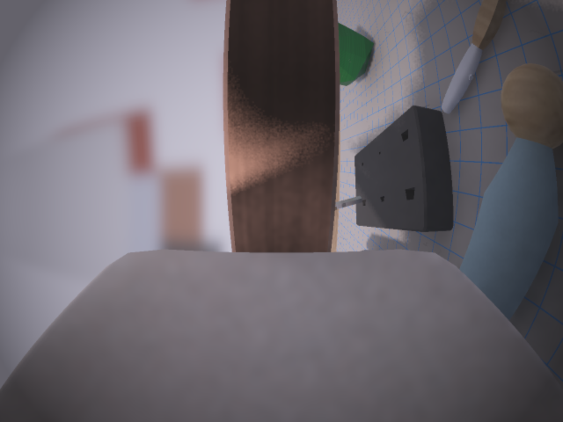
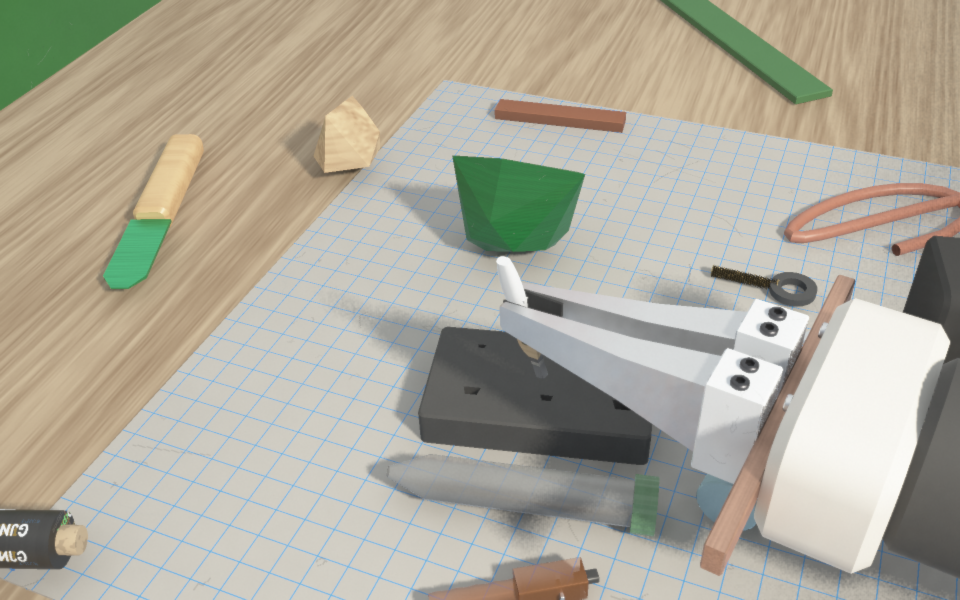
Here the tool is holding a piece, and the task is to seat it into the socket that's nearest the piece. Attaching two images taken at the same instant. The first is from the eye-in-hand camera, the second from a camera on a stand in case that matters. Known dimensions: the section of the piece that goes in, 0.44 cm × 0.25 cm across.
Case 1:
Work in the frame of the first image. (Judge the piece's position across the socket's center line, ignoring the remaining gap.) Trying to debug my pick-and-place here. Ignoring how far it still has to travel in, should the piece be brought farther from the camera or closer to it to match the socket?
Closer

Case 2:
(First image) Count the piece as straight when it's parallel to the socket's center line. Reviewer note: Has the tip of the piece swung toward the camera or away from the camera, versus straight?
The tip has swung 8° toward the camera.

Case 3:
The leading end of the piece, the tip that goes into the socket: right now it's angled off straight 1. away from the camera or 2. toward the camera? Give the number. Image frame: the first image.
2

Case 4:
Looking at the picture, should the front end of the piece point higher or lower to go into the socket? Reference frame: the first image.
lower
